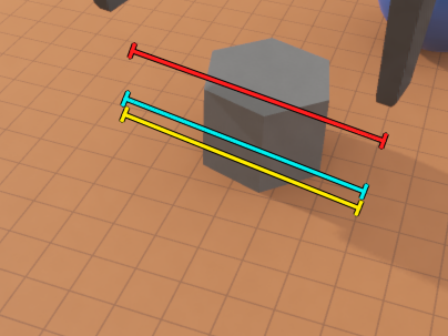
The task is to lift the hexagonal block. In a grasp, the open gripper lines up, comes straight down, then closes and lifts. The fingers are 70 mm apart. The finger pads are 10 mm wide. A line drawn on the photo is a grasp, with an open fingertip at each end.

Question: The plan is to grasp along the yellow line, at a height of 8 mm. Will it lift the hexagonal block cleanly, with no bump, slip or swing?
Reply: No.
